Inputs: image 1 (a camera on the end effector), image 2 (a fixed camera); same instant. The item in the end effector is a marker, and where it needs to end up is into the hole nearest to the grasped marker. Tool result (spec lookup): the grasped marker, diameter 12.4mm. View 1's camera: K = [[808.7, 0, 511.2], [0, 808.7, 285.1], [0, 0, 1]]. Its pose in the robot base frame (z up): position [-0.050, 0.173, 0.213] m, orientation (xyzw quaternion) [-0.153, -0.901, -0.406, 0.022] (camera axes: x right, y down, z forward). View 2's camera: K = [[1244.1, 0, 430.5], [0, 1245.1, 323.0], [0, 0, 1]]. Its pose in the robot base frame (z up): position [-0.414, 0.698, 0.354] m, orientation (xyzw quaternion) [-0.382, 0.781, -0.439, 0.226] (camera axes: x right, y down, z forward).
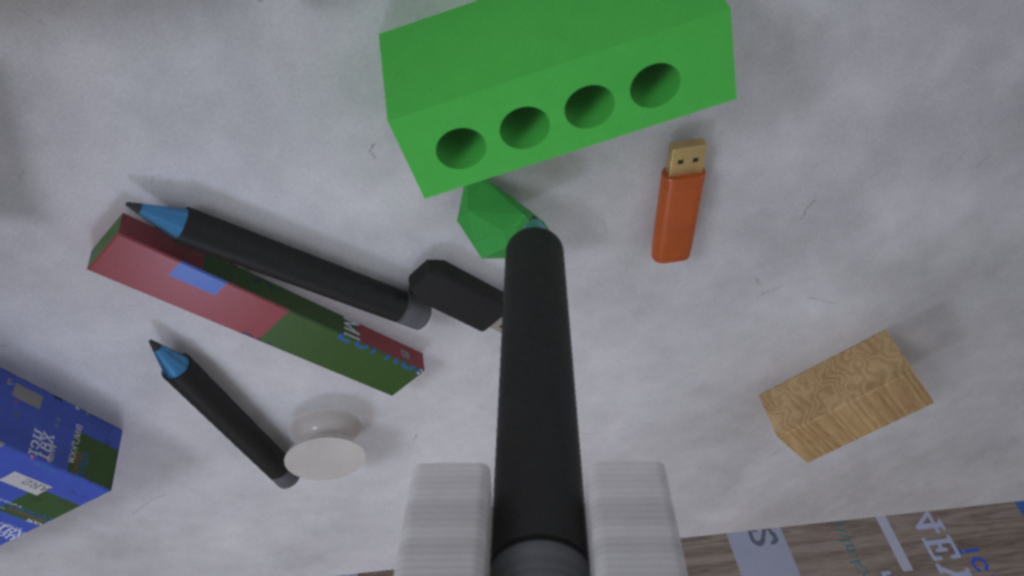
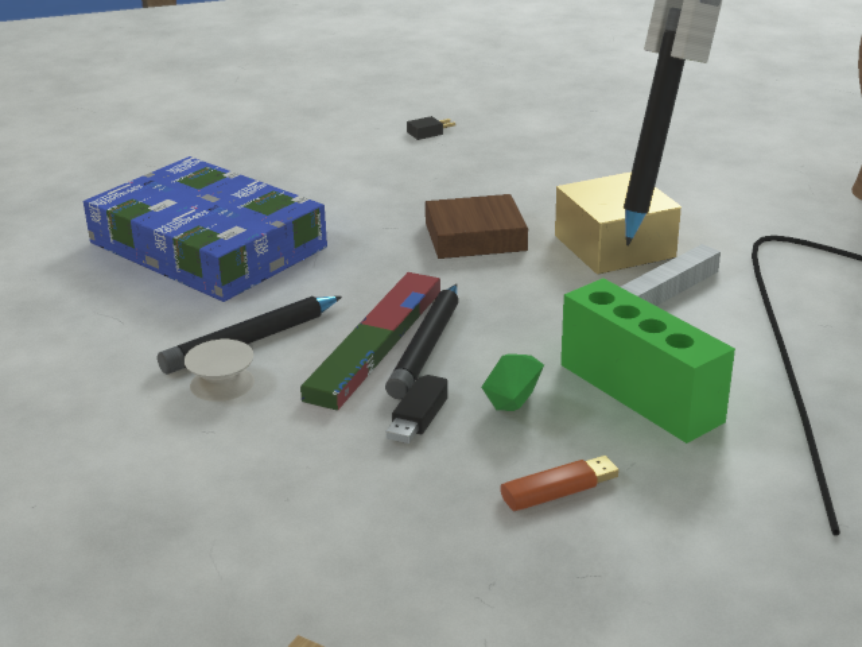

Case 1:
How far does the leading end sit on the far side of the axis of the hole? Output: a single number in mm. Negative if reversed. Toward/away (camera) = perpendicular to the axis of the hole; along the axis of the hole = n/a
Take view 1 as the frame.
-1.1
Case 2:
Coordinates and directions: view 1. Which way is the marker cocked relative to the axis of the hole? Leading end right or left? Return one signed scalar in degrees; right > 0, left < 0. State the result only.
+6
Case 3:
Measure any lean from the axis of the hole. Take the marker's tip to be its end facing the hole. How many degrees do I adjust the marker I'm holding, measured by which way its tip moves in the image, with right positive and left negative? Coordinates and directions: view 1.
-6°
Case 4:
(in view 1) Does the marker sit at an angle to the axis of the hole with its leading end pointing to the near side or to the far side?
Far side
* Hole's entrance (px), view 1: (524, 128)
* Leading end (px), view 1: (534, 218)
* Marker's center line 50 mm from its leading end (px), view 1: (536, 339)
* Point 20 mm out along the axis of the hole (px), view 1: (539, 176)
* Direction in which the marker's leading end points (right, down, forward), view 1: [0.02, -0.50, 0.86]
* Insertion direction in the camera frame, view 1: [-0.16, -0.72, 0.67]
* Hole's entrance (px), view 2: (626, 311)
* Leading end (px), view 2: (627, 245)
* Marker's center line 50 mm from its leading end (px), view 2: (651, 143)
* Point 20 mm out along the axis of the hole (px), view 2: (629, 276)
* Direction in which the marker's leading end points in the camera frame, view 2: [-0.19, 0.95, 0.25]
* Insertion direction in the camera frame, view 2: [0.02, 0.86, 0.51]
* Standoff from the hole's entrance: 34.8 mm
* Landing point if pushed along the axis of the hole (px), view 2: (623, 307)
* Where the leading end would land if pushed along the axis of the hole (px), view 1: (509, 129)
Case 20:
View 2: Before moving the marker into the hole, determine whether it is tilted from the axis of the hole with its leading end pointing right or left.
Left
